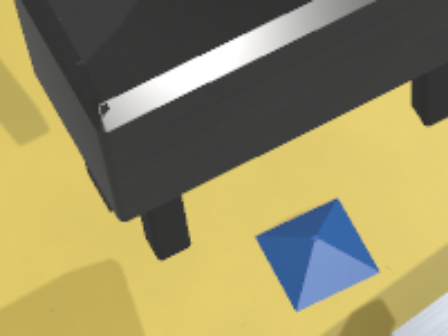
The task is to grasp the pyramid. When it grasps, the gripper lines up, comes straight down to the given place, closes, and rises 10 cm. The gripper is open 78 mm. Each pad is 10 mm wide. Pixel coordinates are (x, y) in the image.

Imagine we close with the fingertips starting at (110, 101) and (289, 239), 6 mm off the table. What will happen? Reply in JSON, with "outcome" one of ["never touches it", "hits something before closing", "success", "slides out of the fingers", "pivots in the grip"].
{"outcome": "hits something before closing"}
